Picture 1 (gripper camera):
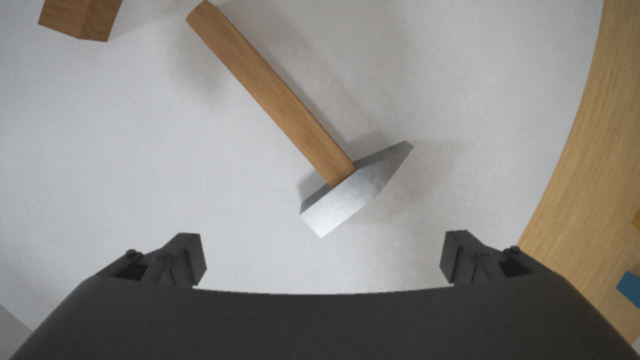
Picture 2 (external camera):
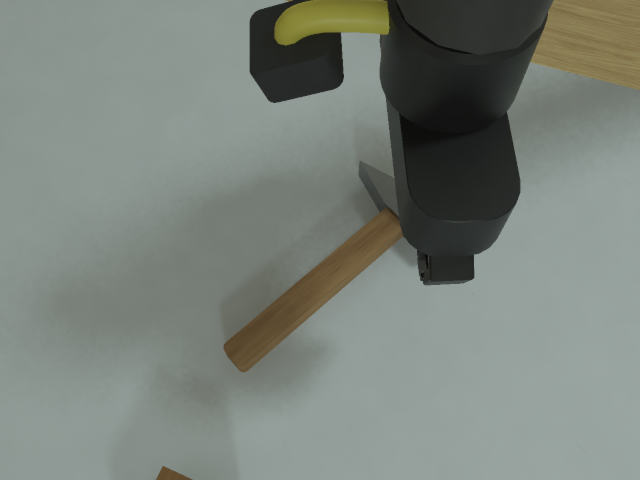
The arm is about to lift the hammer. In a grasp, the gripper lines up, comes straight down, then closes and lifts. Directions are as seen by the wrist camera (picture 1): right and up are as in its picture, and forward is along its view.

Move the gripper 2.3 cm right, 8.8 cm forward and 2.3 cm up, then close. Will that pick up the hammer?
Yes.

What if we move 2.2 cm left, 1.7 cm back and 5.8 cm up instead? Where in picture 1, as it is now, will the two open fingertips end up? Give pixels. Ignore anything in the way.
[143, 121] and [408, 112]

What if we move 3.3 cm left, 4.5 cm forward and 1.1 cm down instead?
[184, 249] and [360, 252]

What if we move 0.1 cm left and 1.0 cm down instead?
[203, 272] and [439, 270]

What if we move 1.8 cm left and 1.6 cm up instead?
[168, 215] and [406, 215]

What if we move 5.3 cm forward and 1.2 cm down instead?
[235, 250] and [409, 248]

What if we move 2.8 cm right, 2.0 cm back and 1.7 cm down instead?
[255, 307] and [510, 291]

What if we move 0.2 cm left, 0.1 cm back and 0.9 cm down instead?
[201, 270] and [438, 269]
